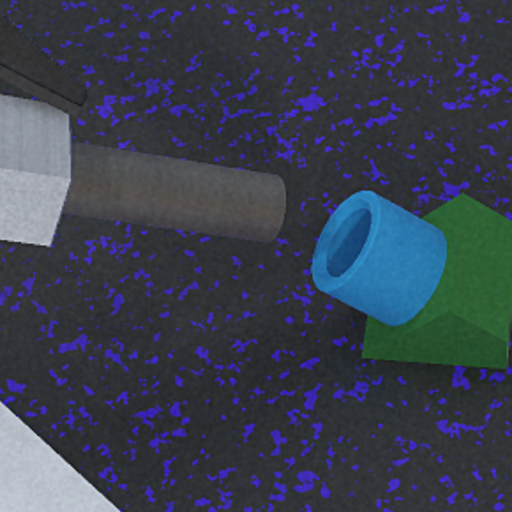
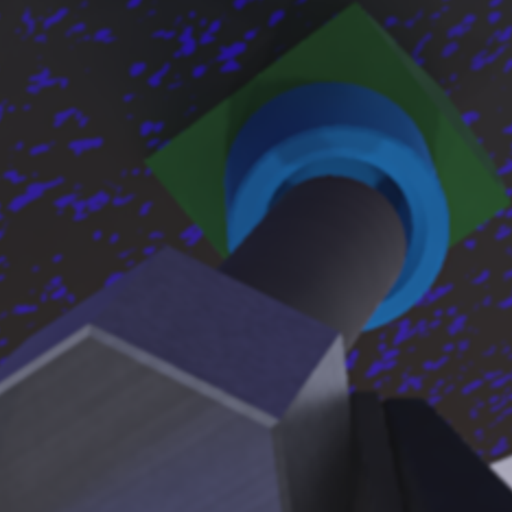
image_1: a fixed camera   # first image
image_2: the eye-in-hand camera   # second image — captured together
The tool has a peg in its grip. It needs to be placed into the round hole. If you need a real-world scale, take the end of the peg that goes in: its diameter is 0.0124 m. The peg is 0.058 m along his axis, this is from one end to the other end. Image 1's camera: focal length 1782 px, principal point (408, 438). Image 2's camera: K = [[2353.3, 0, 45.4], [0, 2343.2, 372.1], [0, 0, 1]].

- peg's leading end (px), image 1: (271, 208)
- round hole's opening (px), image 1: (344, 240)
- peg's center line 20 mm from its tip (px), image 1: (168, 193)
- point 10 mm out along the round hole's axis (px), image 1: (300, 216)
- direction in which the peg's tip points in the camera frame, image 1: [0.87, 0.08, 0.48]
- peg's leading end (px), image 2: (335, 242)
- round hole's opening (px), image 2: (338, 232)
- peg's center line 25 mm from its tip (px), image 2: (256, 342)
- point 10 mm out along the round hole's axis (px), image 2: (345, 267)
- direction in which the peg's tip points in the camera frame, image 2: [0.35, -0.36, 0.86]
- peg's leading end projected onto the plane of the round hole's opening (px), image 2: (325, 194)
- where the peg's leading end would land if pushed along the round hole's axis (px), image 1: (333, 241)
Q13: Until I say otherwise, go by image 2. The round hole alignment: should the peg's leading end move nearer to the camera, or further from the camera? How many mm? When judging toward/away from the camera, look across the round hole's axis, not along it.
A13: 4 mm further
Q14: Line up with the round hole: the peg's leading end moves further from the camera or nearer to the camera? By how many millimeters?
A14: 4 mm further
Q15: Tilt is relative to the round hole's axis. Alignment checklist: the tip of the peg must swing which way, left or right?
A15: left
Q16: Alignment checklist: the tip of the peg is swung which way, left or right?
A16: right
